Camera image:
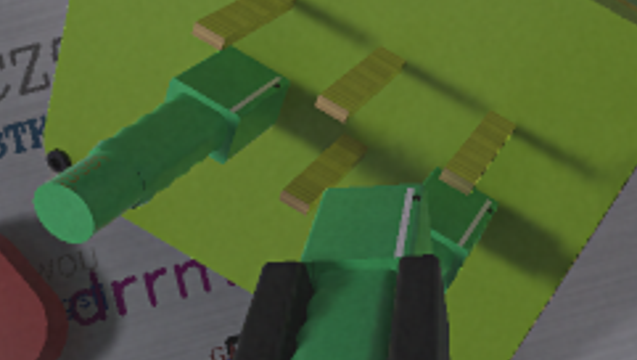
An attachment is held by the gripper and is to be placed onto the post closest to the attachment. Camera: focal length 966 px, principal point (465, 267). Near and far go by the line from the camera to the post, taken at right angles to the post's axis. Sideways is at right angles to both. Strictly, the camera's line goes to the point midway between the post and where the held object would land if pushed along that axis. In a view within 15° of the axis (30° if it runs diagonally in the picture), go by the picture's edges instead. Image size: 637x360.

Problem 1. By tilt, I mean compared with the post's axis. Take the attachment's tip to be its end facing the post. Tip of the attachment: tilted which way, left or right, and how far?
13° to the left
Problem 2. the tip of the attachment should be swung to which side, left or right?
right
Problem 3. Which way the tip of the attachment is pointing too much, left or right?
It points too much to the left.
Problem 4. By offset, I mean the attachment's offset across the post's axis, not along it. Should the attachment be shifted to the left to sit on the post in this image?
No
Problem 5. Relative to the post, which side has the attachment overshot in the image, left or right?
Left
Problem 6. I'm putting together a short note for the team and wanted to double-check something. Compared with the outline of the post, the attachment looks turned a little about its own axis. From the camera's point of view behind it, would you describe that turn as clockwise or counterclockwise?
Counterclockwise
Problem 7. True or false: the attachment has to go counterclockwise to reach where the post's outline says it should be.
False.
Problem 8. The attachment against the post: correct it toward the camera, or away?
away
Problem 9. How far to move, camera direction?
1 mm away from the camera.
